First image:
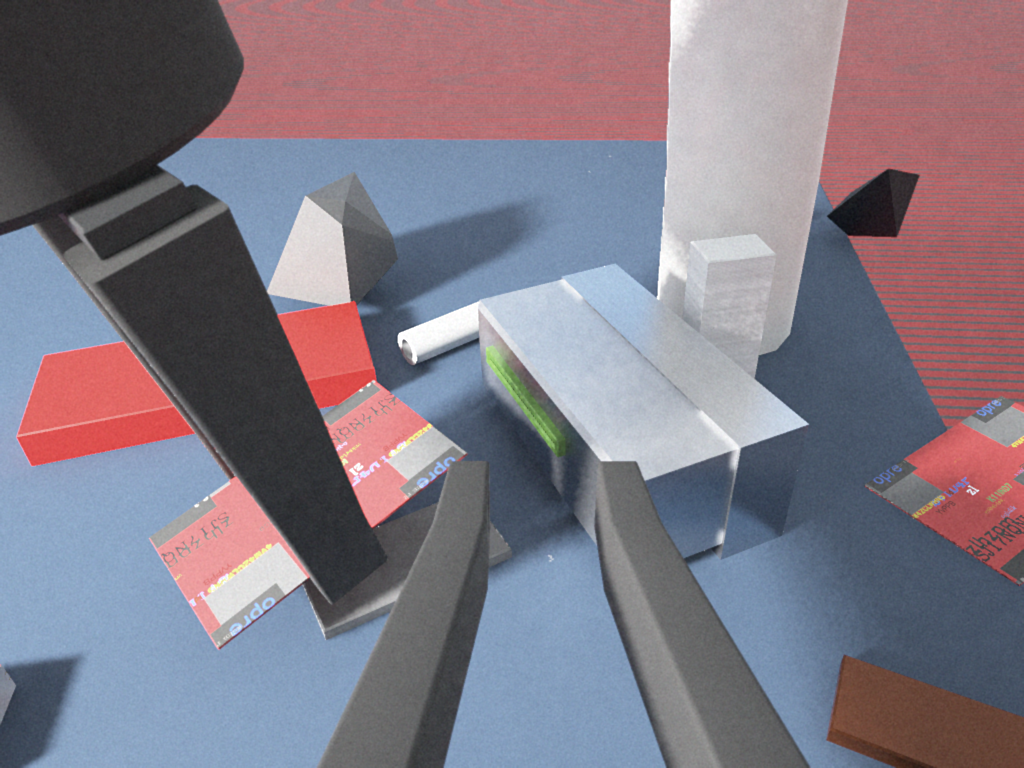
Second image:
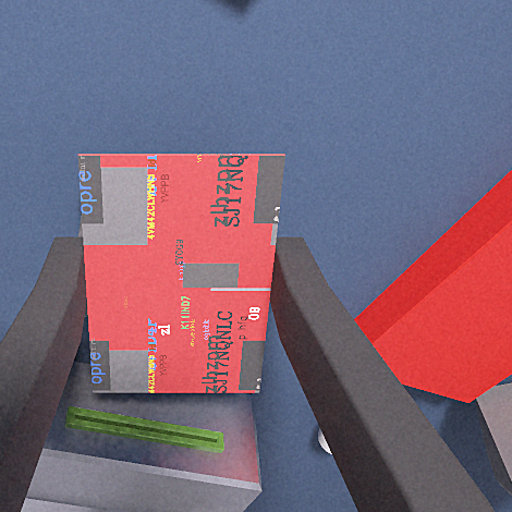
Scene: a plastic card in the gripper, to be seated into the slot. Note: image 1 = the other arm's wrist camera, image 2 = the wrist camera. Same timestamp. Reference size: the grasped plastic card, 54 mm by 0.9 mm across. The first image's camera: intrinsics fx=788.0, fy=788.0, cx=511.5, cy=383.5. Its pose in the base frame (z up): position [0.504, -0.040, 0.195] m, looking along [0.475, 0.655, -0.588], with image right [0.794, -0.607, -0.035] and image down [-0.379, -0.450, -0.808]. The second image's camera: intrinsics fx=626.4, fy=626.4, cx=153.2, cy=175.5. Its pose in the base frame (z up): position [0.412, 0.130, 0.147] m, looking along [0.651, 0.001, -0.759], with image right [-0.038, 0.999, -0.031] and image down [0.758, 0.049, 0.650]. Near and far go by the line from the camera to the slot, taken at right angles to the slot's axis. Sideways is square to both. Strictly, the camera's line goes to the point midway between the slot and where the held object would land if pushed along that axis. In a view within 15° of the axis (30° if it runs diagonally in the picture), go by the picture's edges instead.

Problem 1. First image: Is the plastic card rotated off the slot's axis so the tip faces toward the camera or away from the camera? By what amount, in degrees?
Away, 5°

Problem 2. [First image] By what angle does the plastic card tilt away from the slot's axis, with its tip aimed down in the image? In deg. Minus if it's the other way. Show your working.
Tip at (417, 414)
50 mm back along its center line: (287, 510)
If it were straight, that would be at (261, 459)
The difference has a component of 56.4 px down in the image
At about 3.3 px/mm, that's 56.4 / 3.3 = 17.1 mm
Its rear end leans asin(17.1 / 50) = 20° that way, so its tip points up in the image
Final answer: -20

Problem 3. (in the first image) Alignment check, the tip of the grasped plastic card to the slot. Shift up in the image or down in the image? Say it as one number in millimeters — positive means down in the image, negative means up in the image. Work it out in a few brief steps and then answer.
Tip at (417, 414), slot at (518, 398)
Gap along the axis ≈ 35.7 mm
Pushed straight in, it lands at (518, 385)
Its miss has a component of 12.3 px up in the image
Scale that way ≈ 2.94 px/mm
Offset = 12.3 / 2.94 = 4.2 mm
Final answer: 4.2

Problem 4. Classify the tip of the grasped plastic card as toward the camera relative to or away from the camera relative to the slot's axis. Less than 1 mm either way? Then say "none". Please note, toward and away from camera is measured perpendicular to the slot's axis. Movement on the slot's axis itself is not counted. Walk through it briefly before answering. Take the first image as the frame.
The first image: tip at (417, 414), slot at (518, 398)
The second image: tip at (176, 391), slot at (147, 427)
Let g be the gap along the axis, d the offset away from the first image's camera, and s the offset downward in the first image
s ≈ -4.2 mm
In the first image it looks 32.9 mm out along the axis: 0.95 g + 0.31 d = 32.9
In the second image it looks 14.0 mm out along the axis: 0.51 g + 0.77 d + 0.37 s = 14.0
Solving: g = 35.8 mm, d = -3.5 mm
Final answer: Toward
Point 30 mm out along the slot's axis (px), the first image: (435, 422)
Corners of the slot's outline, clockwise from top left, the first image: (489, 358), (551, 441), (551, 444), (489, 361)
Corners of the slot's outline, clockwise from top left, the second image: (78, 414), (214, 437), (214, 440), (77, 417)
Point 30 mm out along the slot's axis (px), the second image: (171, 385)
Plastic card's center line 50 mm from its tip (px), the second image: (179, 266)
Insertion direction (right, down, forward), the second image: [-0.28, 0.72, 0.63]
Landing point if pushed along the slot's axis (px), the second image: (146, 442)
